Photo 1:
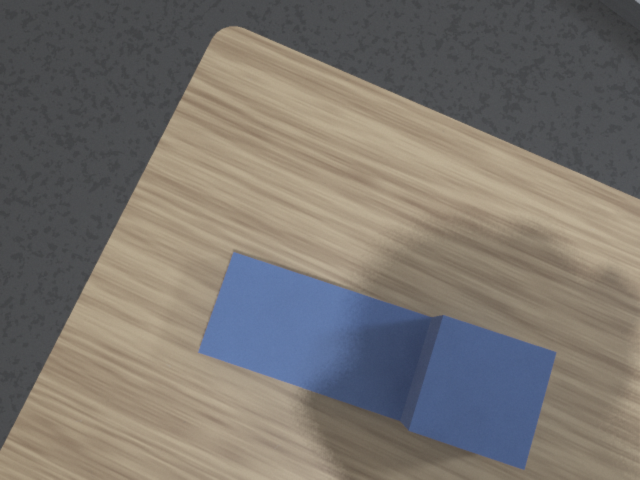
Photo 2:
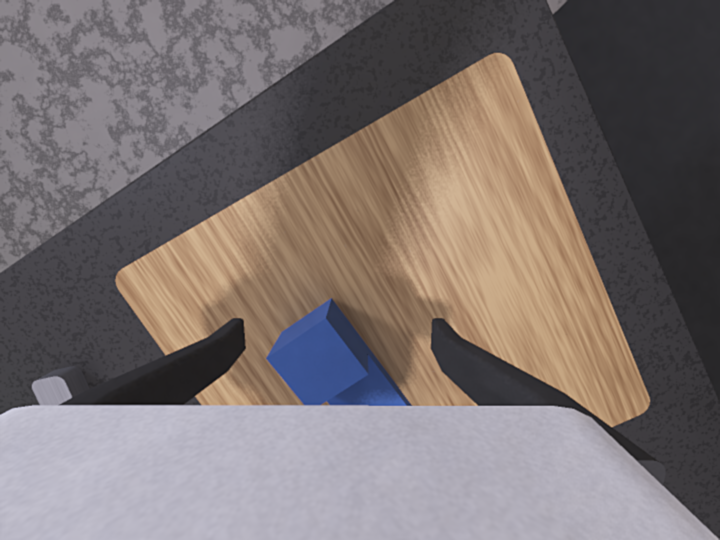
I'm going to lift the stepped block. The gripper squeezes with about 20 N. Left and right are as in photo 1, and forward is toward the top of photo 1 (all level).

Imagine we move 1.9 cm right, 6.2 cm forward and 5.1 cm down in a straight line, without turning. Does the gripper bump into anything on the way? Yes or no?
Yes
